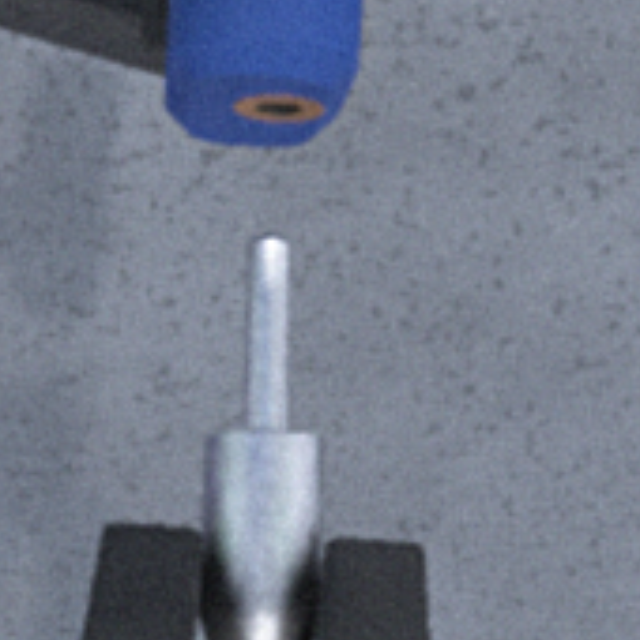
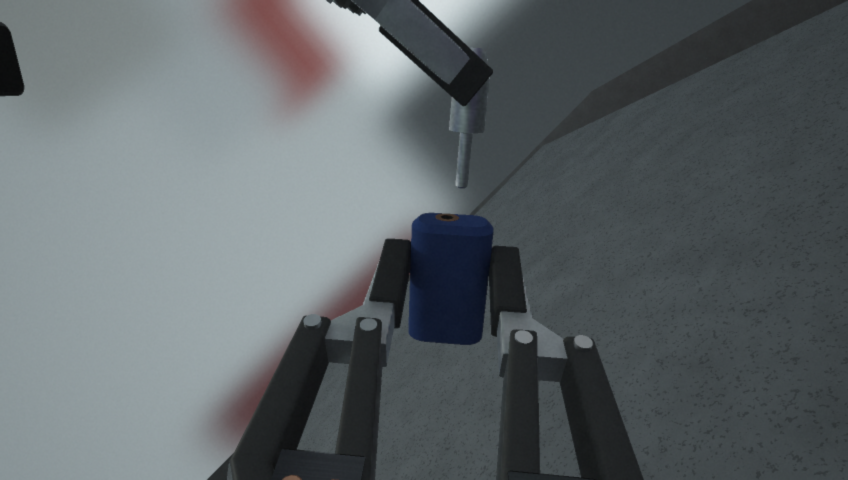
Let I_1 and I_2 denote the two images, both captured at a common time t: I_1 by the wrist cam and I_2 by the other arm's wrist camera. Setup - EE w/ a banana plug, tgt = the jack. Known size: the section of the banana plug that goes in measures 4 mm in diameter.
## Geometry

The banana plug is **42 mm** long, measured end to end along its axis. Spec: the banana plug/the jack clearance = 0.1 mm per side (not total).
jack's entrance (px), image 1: (279, 108)
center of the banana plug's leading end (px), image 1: (269, 237)
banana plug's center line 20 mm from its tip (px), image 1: (263, 459)
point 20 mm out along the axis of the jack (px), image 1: (264, 336)
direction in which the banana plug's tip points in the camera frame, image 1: [0.02, -1.00, -0.04]
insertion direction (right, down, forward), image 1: [0.06, -1.00, -0.02]
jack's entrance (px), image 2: (447, 217)
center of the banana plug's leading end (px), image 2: (461, 187)
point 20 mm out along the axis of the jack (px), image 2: (450, 157)
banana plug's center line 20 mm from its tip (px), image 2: (467, 124)
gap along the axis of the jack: 10 mm
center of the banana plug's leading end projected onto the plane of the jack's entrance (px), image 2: (459, 217)
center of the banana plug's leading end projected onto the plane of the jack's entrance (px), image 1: (277, 121)
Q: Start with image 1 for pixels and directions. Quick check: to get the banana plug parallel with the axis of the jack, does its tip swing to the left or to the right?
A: right
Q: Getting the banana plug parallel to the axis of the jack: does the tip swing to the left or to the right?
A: right
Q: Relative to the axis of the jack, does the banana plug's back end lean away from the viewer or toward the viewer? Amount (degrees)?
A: 1° away
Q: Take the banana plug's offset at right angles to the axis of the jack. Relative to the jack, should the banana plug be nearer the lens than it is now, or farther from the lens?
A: Nearer
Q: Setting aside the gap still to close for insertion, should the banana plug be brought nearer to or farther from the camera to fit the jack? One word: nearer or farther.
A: nearer
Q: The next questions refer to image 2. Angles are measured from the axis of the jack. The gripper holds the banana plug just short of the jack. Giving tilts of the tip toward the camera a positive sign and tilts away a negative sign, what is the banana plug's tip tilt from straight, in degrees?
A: +2°
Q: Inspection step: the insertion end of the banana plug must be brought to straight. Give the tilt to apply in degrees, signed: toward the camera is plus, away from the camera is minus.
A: -2°
